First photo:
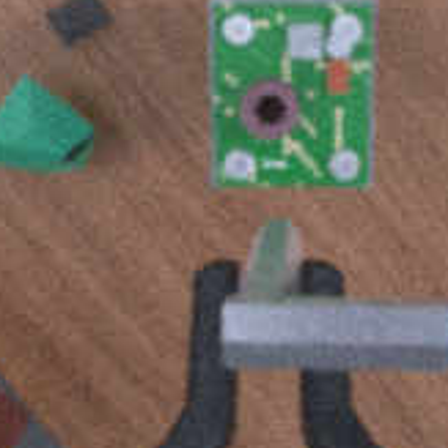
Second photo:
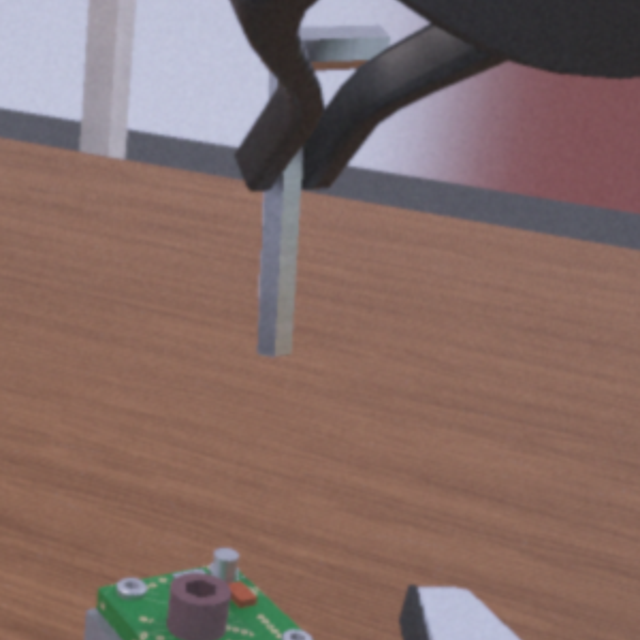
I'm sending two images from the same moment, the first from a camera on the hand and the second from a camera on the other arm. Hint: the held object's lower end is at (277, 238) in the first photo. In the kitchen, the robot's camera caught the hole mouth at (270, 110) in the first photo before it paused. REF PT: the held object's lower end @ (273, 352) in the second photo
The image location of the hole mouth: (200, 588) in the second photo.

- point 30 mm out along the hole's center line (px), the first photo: (268, 133)
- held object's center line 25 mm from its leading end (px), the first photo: (271, 272)
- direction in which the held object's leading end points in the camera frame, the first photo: [0.04, -0.08, 1.00]
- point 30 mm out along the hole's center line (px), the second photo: (216, 458)
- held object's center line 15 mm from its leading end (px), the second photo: (277, 270)
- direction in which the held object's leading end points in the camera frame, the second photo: [0.01, 0.92, 0.38]
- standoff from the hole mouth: 56 mm
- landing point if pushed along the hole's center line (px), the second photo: (237, 616)
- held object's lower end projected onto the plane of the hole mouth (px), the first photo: (278, 165)
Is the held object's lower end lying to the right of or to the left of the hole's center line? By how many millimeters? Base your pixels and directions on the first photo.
2 mm right
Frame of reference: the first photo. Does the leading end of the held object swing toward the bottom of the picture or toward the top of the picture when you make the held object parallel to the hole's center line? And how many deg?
6° up
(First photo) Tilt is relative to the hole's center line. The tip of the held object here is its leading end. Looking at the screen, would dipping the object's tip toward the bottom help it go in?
No
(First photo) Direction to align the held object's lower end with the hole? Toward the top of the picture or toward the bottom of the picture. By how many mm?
12 mm up
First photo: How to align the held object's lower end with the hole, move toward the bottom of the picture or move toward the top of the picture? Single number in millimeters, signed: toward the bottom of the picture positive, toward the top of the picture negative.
-12
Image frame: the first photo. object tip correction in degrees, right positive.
-2
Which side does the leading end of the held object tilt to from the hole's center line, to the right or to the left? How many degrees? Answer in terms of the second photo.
5° right
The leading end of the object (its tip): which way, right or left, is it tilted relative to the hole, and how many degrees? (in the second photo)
Right, 5°
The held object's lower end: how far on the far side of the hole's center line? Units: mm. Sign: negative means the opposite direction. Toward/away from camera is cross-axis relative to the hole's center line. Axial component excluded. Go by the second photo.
-9
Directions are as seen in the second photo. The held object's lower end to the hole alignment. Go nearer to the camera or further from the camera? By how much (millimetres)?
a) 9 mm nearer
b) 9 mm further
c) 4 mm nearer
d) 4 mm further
b
